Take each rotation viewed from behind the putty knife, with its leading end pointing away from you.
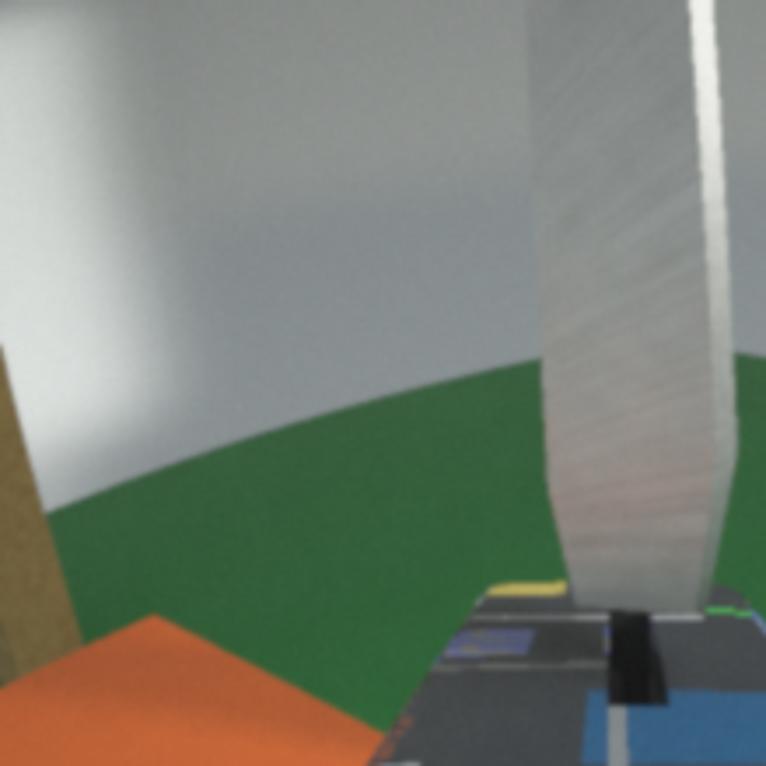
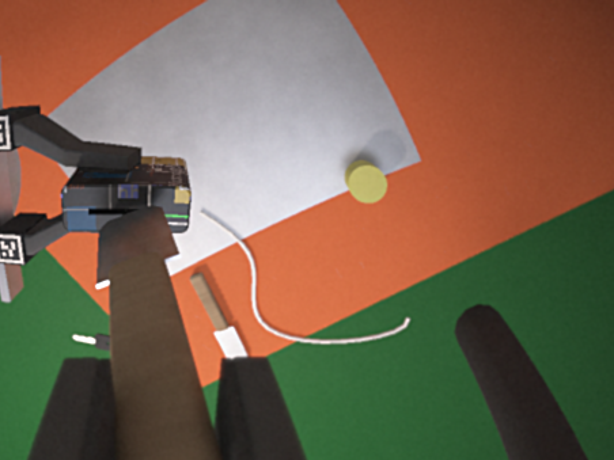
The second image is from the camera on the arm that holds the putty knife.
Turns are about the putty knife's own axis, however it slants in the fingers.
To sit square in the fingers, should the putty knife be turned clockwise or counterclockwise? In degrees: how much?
clockwise, 18°
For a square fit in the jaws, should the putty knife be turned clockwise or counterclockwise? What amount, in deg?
clockwise, 18°
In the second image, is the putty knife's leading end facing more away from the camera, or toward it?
away
